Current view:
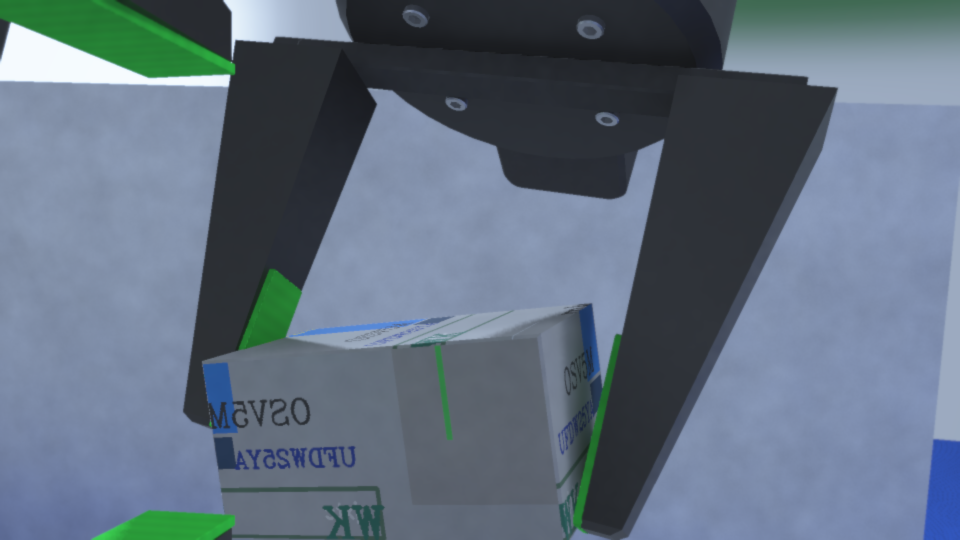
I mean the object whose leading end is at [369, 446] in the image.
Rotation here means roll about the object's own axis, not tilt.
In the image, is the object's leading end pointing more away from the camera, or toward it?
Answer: Toward
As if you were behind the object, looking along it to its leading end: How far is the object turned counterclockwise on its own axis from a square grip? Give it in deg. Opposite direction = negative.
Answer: -15
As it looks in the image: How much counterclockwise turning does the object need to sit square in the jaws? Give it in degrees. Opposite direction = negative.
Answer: -15
